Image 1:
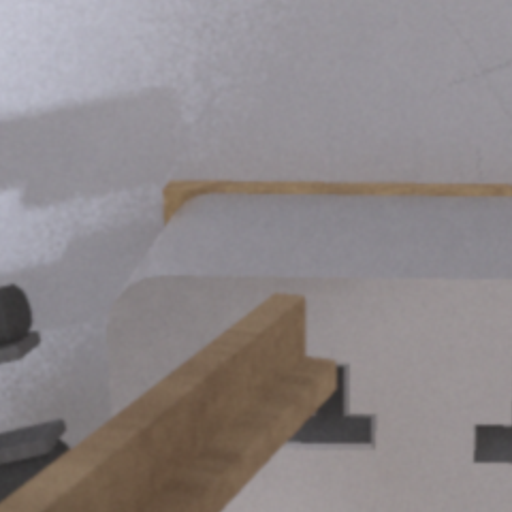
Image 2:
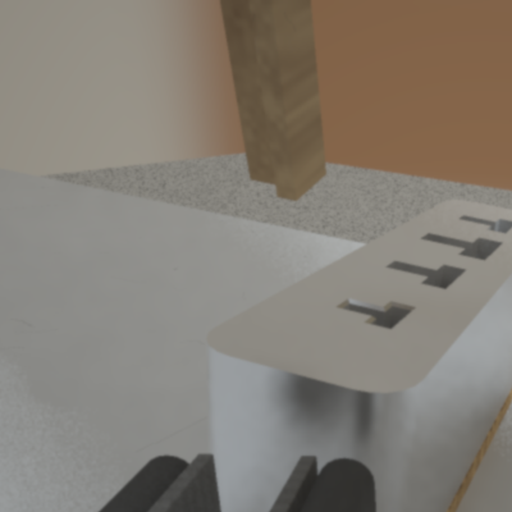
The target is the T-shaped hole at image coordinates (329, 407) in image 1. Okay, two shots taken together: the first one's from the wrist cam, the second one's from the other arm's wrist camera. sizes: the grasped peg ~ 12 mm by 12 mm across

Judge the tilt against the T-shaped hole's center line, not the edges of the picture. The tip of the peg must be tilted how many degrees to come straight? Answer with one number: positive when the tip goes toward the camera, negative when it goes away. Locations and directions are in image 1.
-3°
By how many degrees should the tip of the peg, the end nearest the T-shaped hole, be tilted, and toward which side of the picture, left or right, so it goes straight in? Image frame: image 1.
16° to the left
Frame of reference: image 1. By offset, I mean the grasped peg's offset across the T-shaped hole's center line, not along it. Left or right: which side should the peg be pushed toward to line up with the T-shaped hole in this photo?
right
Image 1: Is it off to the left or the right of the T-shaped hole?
left
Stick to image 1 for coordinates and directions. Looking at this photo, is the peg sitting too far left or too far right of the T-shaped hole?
It's sitting too far left.
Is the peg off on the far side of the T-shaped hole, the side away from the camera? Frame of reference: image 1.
No
